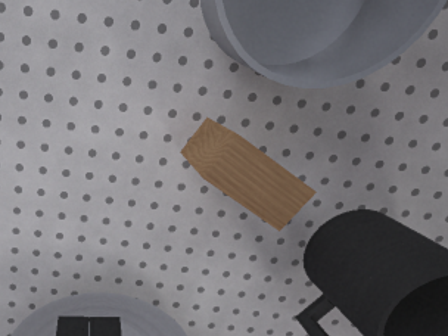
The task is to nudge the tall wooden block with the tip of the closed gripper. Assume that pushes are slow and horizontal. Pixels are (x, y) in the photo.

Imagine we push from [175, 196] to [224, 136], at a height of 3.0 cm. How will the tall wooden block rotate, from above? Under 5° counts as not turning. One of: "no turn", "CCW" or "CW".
CW
